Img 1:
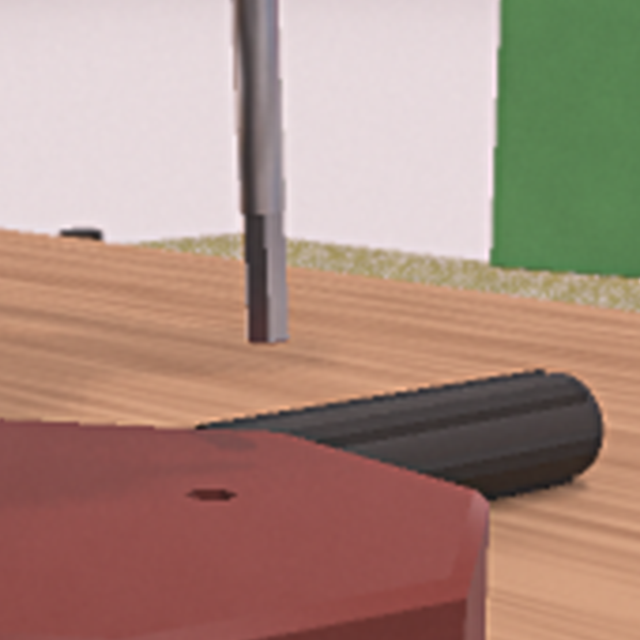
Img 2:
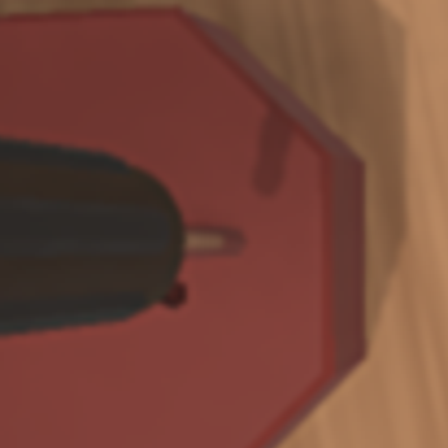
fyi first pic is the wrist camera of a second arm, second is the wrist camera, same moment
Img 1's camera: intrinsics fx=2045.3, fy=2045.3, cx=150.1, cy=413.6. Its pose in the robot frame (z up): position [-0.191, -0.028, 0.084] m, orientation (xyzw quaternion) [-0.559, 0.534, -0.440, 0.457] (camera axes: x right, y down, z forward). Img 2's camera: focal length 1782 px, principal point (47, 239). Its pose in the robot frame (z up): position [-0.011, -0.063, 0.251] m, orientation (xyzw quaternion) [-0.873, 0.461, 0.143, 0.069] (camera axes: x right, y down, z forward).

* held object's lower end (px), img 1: (268, 341)
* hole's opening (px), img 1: (211, 494)
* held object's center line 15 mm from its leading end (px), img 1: (260, 144)
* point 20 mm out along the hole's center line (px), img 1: (214, 219)
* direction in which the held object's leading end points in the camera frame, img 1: [0.05, 0.98, 0.21]
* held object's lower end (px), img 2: (232, 241)
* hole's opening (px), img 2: (172, 293)
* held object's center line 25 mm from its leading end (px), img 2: (162, 241)
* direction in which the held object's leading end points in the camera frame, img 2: [0.37, 0.00, 0.93]
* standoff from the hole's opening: 0.97 cm
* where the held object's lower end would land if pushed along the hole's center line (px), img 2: (250, 240)
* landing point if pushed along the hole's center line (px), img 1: (266, 464)

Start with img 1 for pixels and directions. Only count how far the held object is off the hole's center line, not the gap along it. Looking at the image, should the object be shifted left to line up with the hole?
Yes

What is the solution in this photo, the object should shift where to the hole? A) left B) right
A

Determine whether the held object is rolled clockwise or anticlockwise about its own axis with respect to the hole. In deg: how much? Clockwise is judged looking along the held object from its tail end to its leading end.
Hard to tell from this view: probably between 7.0° clockwise and 27.0° anticlockwise. A closer look or another angle would help.

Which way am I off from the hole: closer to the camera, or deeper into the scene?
Deeper into the scene.

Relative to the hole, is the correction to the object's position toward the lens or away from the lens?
Toward the lens

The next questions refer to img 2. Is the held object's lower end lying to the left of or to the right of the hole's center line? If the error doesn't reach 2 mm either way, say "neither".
right

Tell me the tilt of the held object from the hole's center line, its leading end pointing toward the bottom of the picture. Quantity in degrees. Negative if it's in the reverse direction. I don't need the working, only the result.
0.8
